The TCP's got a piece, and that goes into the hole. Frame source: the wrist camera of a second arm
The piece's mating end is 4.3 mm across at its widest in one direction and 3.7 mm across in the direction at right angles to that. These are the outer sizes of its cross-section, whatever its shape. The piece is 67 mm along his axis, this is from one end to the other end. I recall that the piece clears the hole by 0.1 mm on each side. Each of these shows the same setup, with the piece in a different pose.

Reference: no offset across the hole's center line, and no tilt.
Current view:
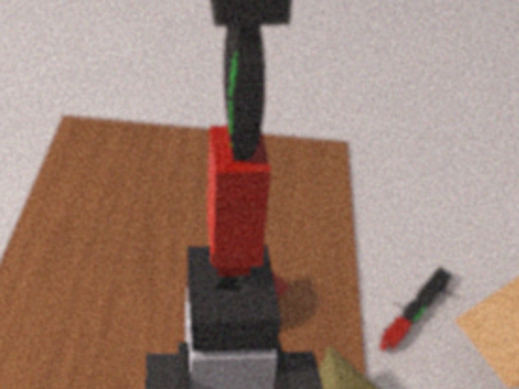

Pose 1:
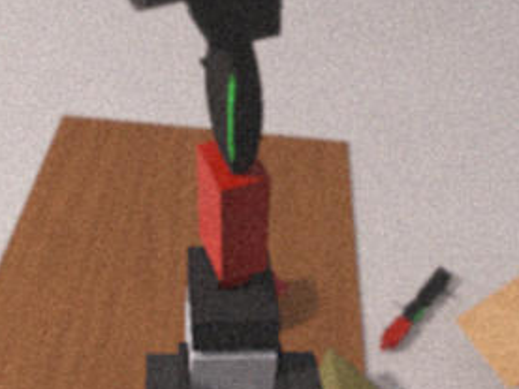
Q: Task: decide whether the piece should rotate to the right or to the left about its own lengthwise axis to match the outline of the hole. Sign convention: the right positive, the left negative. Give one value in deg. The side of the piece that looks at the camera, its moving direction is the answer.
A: -16

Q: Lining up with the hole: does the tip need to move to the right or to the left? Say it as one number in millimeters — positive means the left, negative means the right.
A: +0.1

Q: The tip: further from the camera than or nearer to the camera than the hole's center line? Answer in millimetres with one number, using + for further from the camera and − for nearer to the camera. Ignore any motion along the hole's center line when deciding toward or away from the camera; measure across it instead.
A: +0.1

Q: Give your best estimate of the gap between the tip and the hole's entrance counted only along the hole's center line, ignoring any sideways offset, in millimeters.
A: 0.4

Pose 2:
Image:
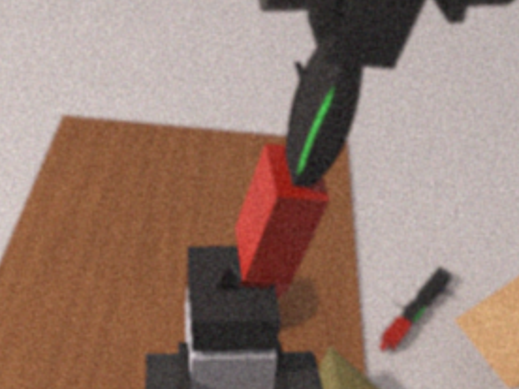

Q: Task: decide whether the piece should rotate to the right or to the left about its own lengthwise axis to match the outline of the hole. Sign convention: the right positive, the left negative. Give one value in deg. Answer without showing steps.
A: -1

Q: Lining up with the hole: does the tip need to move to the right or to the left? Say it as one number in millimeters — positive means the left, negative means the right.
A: +2.8

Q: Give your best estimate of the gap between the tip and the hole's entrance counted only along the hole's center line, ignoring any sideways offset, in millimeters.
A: 0.6

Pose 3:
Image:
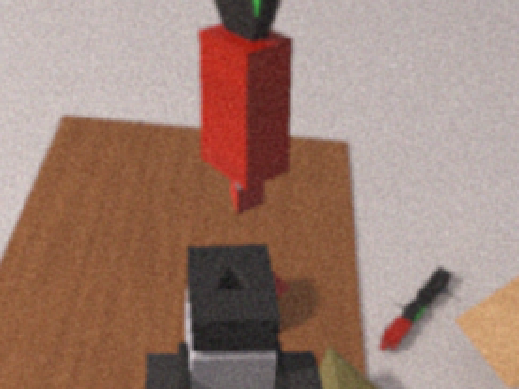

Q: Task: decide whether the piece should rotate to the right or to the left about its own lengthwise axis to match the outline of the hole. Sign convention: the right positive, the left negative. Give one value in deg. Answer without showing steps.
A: -32

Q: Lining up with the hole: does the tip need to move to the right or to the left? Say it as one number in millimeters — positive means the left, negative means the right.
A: +1.0

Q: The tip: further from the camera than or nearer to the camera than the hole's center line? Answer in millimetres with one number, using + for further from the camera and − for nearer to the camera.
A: -3.4

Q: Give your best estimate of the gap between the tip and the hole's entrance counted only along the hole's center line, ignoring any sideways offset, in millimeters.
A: 18.7
